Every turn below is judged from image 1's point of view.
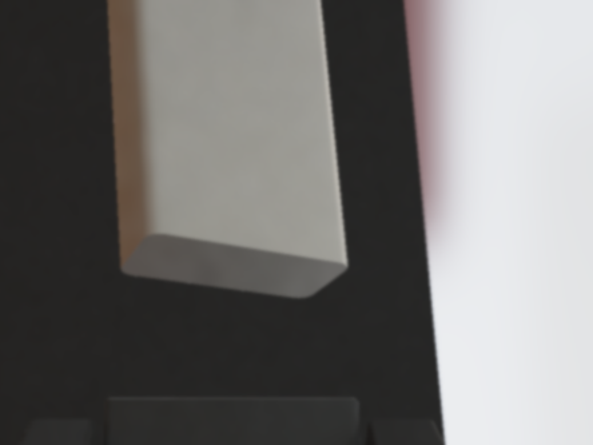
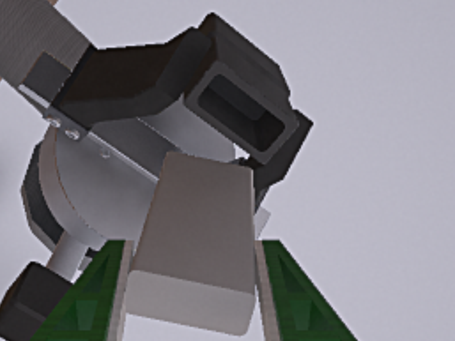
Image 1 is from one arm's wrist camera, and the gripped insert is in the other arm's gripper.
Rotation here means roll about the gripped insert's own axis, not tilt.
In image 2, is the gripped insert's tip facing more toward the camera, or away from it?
away
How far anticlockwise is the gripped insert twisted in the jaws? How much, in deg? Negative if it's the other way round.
11
